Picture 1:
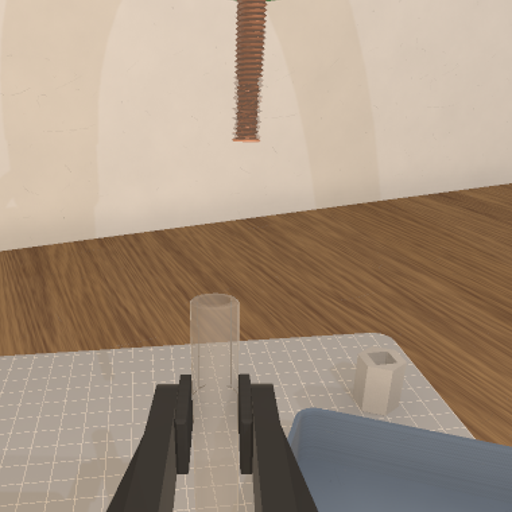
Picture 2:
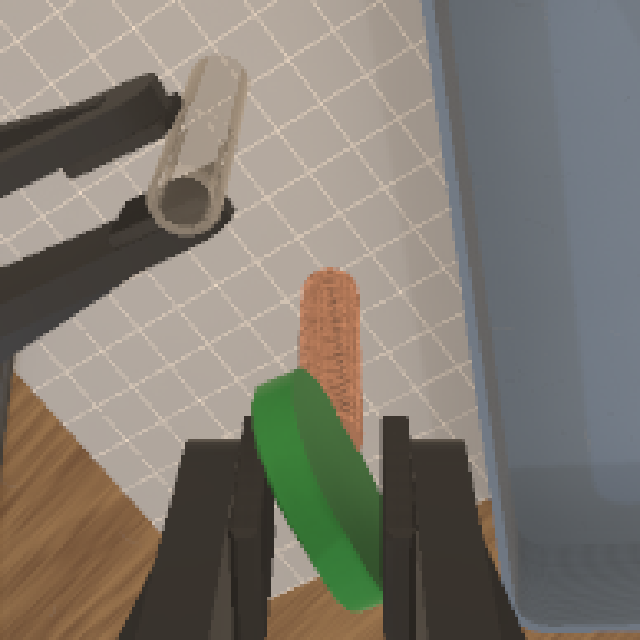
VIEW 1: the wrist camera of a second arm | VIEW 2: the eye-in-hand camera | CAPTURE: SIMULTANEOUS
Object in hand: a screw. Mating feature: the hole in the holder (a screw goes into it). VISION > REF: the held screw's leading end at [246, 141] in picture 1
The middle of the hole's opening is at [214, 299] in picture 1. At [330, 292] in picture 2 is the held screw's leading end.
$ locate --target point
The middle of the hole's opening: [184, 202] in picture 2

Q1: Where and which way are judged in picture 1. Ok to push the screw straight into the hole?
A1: No. Swing the screw's back end 2° left, pivoting on its tip. Move the screw 6.3 mm left and 17.0 mm closer to the camera. Then push it straight in.
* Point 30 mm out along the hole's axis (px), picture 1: [212, 135]
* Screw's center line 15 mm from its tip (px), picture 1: [249, 61]
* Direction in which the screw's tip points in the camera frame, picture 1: [-0.03, 0.95, 0.31]
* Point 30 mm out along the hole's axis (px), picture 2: [151, 316]
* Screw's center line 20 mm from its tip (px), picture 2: [329, 400]
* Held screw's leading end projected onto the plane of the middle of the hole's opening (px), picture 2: [333, 187]
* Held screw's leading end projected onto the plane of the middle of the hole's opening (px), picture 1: [245, 275]

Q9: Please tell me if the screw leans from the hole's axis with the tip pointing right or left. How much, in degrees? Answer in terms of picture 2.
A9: 1° left
